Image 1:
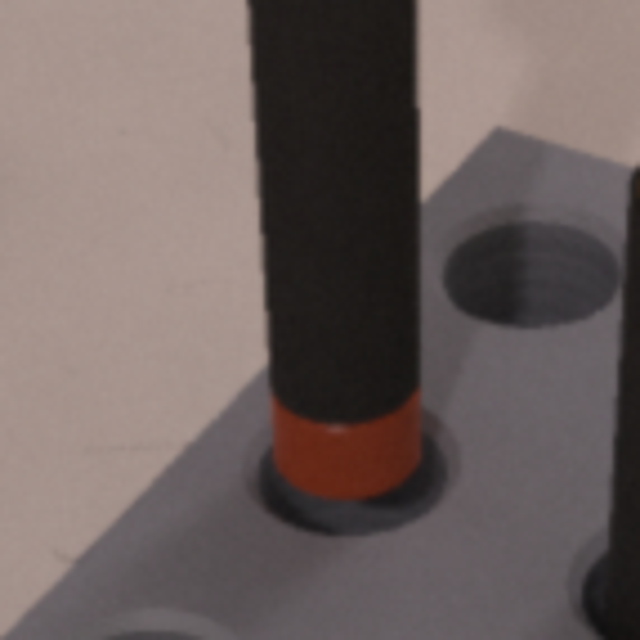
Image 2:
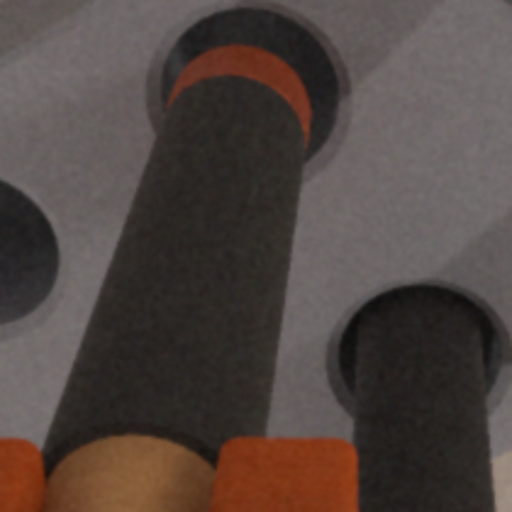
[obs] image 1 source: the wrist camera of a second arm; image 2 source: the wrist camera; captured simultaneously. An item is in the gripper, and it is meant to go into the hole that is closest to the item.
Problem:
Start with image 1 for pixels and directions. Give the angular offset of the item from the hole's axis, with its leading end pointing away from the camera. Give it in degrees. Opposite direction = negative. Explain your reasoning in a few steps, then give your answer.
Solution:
If it were straight, the item would be seen about 50° from end-on
It's seen about 50° from end-on
Its tail end leans 50 - 50 = 0°
Final answer: 0
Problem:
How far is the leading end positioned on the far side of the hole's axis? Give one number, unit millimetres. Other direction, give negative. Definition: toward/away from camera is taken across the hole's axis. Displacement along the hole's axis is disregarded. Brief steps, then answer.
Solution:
Image 1: leading end at [347, 456], hole at [351, 462]
Image 2: leading end at [241, 110], hole at [249, 100]
Let g be the gap along the axis, d the offset away from image 1's camera, and s the offset to the right in image 1
s ≈ -0.4 mm
In image 1 it looks 0.7 mm out along the axis: 0.77 g + 0.64 d = 0.7
In image 2 it looks 1.4 mm out along the axis: 0.35 g - 0.92 d + 0.18 s = 1.4
Solving: g = 1.7 mm, d = -1.0 mm
Final answer: -1.0
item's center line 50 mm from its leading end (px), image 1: [334, 70]
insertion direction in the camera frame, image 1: [0.07, 0.65, 0.76]
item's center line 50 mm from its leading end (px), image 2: [195, 296]
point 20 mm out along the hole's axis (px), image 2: [233, 161]
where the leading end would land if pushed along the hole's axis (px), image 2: [242, 105]
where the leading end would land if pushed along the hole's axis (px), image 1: [347, 468]
